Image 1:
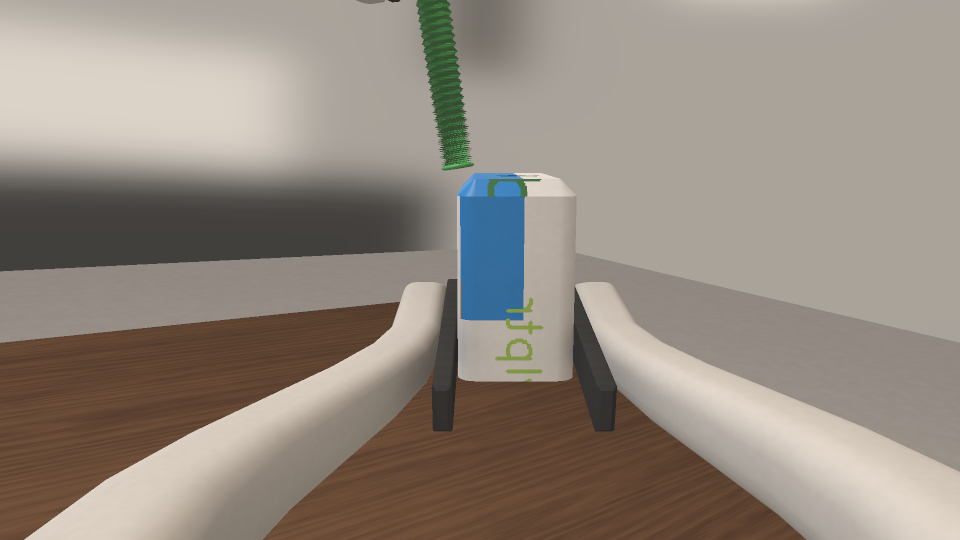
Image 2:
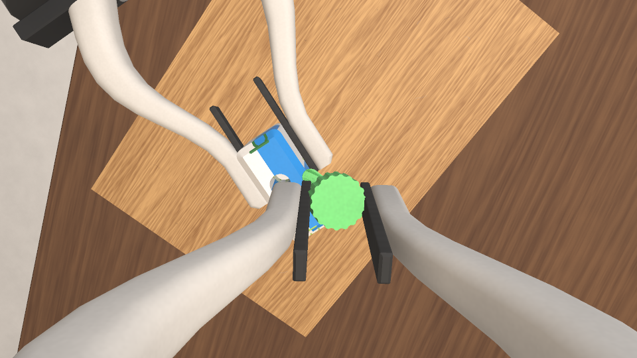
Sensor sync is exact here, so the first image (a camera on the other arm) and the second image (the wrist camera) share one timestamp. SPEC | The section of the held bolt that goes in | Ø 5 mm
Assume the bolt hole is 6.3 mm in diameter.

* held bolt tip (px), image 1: (458, 168)
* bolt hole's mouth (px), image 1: (517, 175)
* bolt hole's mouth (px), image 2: (280, 184)
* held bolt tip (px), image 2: (310, 176)
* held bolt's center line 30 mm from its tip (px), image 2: (331, 196)
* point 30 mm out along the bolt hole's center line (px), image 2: (273, 211)
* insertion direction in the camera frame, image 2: [-0.03, -0.19, 0.98]
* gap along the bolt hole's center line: 1.0 mm
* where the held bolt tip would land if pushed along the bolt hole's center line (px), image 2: (310, 176)
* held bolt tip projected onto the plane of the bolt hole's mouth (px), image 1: (458, 175)
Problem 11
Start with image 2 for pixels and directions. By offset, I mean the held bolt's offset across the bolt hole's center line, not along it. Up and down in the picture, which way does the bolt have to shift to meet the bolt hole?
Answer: Down
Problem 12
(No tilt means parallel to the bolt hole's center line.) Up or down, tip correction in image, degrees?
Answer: Up 2°
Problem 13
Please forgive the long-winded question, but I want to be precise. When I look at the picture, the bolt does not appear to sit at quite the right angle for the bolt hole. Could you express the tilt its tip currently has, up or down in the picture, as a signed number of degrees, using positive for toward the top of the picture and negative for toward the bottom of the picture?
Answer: -2°
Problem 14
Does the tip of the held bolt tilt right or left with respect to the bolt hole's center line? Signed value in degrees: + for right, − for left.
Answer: -9
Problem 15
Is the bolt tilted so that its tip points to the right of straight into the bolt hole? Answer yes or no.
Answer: no
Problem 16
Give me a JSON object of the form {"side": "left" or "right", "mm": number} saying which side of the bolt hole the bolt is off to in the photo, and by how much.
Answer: {"side": "right", "mm": 8.7}
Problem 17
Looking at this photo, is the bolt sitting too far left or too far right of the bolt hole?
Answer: It's sitting too far right.
